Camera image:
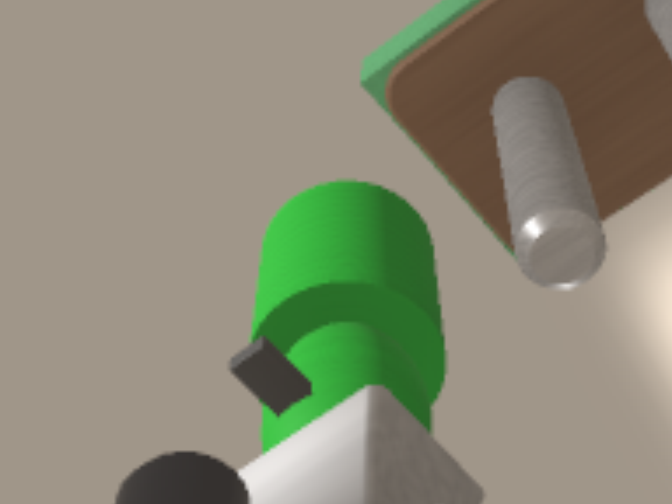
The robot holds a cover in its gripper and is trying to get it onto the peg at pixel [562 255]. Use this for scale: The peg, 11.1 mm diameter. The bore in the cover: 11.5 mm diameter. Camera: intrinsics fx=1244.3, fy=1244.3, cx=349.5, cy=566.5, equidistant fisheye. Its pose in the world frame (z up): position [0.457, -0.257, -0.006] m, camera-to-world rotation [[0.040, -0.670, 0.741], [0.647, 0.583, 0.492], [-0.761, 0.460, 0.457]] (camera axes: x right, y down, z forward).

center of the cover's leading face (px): [347, 256]
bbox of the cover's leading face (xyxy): [261, 179, 433, 328]
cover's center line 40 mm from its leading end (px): [346, 467]
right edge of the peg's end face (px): [594, 254]
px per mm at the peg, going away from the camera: 7.4
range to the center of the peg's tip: 15.0 cm
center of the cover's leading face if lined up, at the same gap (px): [564, 264]
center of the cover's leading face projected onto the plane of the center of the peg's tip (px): [348, 247]
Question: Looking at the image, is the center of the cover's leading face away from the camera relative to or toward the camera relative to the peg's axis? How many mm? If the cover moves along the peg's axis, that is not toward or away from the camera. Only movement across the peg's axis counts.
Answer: toward, 2.9 mm
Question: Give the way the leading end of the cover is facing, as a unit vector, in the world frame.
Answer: [1.00, -0.04, 0.02]
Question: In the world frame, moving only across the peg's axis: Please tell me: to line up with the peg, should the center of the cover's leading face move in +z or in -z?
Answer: -z
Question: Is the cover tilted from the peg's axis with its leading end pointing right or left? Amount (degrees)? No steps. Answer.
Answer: left, 2°
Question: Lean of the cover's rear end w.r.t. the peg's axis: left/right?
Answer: right
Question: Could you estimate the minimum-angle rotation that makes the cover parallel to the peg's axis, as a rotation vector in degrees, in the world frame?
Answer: [0, 1, 2]
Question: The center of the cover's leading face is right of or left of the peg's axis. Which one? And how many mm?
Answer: left, 25.3 mm
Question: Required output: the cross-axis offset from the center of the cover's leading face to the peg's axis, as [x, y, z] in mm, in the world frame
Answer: [0.0, 16.6, -19.3]
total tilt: 2°
